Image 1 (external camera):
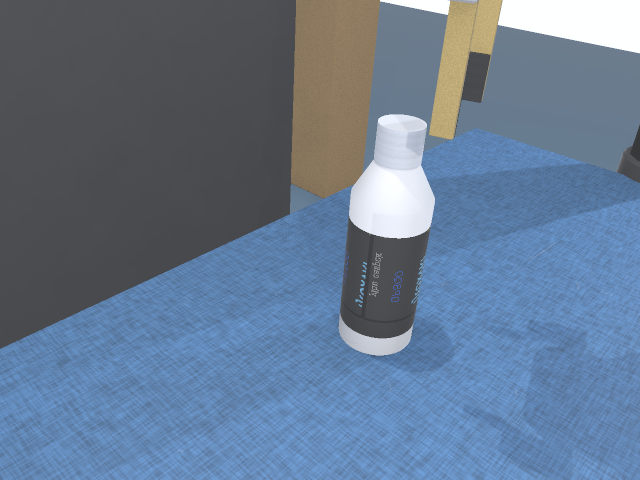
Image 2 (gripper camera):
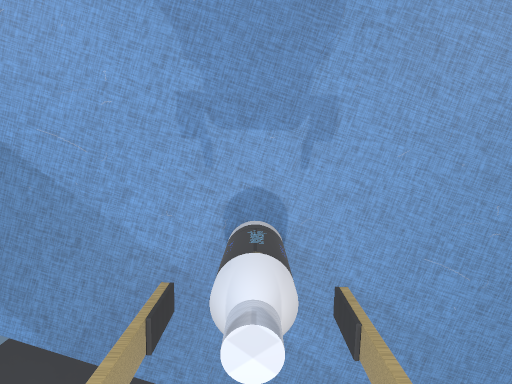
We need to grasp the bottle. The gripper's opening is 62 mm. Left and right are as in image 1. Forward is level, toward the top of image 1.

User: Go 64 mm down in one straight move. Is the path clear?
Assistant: Yes.
